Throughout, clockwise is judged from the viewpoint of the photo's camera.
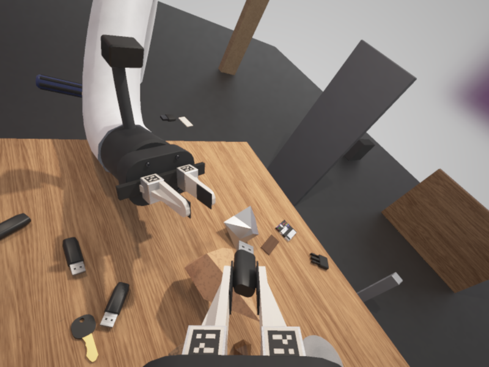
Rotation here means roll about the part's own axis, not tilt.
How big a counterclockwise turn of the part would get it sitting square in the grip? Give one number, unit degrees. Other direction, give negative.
27.8
